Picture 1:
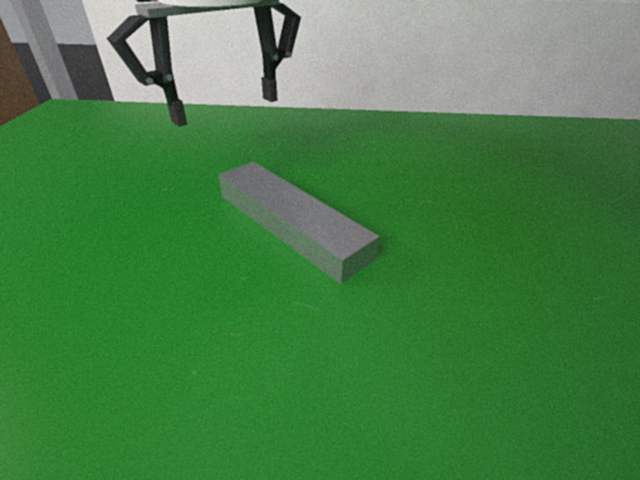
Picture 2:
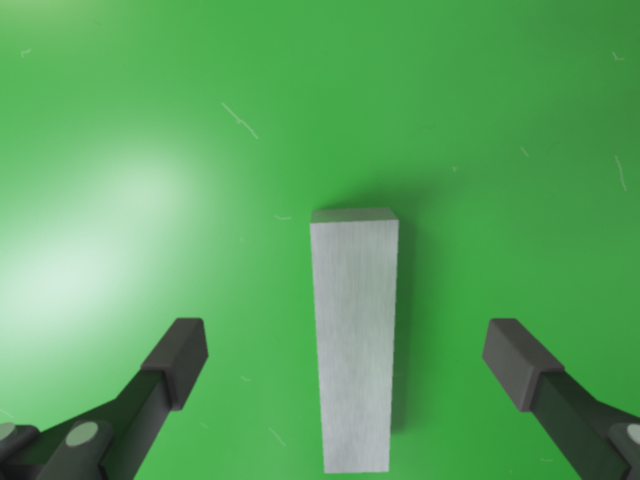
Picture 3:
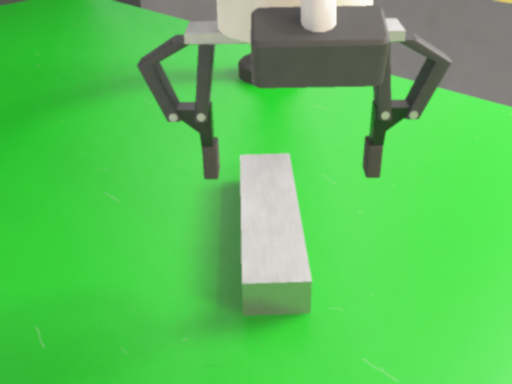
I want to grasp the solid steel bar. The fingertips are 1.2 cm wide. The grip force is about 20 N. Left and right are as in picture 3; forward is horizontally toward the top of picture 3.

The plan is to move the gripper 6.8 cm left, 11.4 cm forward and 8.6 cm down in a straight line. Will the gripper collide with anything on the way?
Yes.
